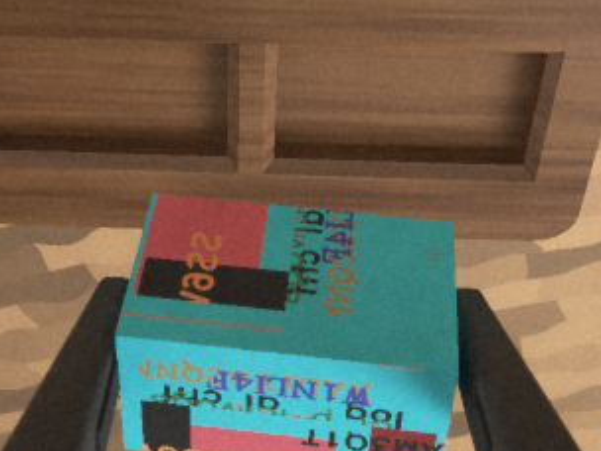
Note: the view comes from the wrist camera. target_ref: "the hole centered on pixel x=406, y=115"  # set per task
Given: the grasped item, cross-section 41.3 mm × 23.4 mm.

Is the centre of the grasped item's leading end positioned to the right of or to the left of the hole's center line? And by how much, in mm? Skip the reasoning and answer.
Left, 17.8 mm
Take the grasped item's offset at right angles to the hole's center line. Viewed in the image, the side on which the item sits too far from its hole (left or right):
Left
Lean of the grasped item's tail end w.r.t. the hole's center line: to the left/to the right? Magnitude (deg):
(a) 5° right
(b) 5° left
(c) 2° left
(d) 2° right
b
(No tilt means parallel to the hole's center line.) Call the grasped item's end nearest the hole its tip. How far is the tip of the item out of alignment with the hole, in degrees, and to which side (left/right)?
5 degrees, right
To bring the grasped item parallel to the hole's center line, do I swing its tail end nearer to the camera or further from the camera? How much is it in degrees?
Further, 2°
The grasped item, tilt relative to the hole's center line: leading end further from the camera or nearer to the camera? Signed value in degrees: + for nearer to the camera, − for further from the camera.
-2
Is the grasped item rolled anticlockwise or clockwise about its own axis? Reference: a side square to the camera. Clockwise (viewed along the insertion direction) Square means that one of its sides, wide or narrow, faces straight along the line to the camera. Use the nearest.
Anticlockwise
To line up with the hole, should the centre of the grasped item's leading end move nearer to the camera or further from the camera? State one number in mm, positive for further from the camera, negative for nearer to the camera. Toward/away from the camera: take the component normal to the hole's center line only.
2.0
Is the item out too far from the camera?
No
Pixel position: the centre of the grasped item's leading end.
(298, 265)
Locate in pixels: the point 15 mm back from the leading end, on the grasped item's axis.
(288, 352)
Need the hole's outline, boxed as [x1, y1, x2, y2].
[273, 53, 550, 173]
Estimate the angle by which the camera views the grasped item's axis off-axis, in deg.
48°
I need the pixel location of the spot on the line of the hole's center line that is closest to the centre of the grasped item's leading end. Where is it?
(424, 269)
